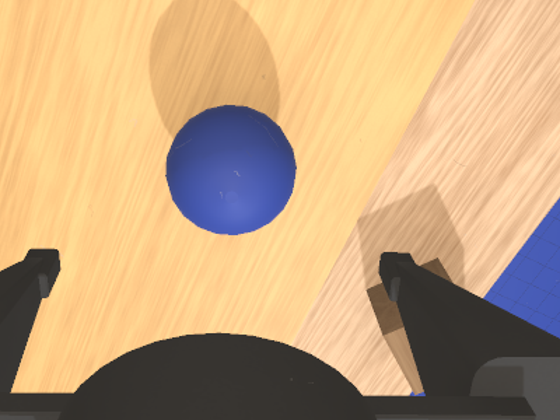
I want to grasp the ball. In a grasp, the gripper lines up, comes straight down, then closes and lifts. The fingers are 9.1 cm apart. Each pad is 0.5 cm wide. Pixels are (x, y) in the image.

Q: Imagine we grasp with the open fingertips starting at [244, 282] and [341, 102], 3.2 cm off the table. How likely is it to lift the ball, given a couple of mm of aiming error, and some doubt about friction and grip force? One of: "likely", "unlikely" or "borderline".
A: unlikely
